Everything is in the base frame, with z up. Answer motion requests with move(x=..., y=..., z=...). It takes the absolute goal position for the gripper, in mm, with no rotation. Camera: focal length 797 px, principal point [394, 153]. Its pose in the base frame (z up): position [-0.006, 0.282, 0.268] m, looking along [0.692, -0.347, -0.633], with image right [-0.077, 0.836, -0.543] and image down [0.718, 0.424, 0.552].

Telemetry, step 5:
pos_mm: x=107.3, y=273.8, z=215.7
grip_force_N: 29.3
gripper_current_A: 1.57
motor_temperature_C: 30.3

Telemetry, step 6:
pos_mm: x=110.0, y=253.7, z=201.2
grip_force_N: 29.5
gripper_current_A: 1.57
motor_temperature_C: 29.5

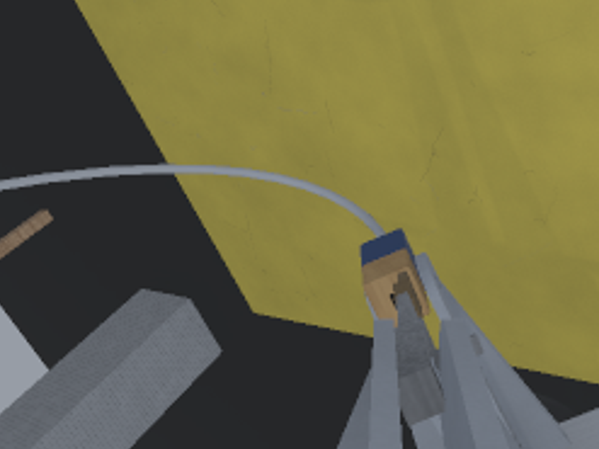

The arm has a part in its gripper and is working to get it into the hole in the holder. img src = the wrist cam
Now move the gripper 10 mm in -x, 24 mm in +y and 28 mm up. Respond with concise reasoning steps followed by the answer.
Now at x=110.0, y=253.7, z=201.2
Move by x=-10.0, y=24.0, z=28.0
x: 110.0 - 10.0 = 100.0
y: 253.7 + 24.0 = 277.7
z: 201.2 + 28.0 = 229.2
=> move(x=100.0, y=277.7, z=229.2)
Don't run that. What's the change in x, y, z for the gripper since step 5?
x=2.7, y=-20.1, z=-14.5
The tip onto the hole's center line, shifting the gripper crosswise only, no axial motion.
move(x=127.4, y=259.2, z=207.1)
